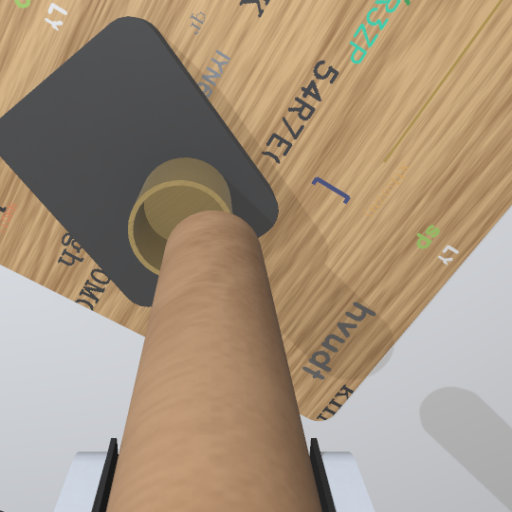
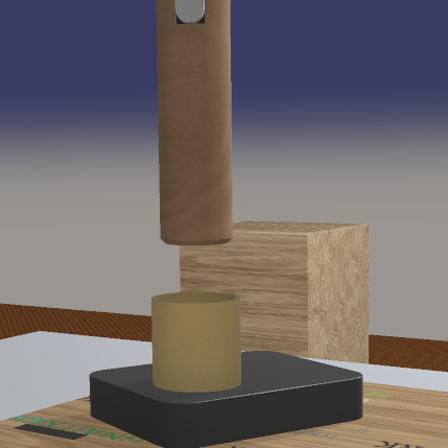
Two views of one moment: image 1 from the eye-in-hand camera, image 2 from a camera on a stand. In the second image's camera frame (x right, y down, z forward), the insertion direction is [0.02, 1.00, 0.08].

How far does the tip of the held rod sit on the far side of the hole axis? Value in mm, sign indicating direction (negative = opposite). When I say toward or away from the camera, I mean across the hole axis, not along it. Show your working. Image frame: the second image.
The second image: tip at (196, 242), hole at (195, 297)
The first image: tip at (213, 254), hole at (181, 232)
Let g be the gap along the axis, d the offset away from the second image's camera, and s the offset to the right in the second image
s ≈ 0.6 mm
In the second image it looks 20.9 mm out along the axis: 0.99 g + 0.13 d = 20.9
In the first image it looks 10.2 mm across the axis (right is positive): -0.97 d - 0.25 s = 10.2
Solving: g = 22.5 mm, d = -10.7 mm
=> -10.7

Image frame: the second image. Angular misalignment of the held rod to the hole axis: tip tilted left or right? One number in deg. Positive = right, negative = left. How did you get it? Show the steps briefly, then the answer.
Tip at (196, 242)
50 mm back along its center line: (194, 111)
If it were straight, that would be at (194, 111)
The difference has a component of 0.0 px right
At about 2.63 px/mm, that's 0.0 / 2.63 = 0.0 mm
Its rear end leans asin(0.0 / 50) = 0° that way
=> 0

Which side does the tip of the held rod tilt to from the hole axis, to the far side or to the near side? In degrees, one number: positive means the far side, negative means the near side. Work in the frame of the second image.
0

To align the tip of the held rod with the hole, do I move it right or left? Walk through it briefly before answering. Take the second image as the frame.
Tip at (196, 242), hole at (195, 297)
Gap along the axis ≈ 22.5 mm
Pushed straight in, it lands at (197, 301)
Its miss has a component of 1.6 px right
Scale that way ≈ 2.57 px/mm
Offset = 1.6 / 2.57 = 0.6 mm
=> Left
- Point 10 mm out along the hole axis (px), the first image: (179, 243)
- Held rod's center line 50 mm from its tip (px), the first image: (213, 348)
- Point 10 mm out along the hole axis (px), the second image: (195, 272)
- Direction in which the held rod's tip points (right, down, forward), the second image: [0.02, 1.00, 0.08]
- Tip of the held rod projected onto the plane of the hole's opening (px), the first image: (213, 228)

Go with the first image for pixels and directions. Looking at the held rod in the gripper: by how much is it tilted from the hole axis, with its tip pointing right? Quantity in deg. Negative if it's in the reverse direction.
0
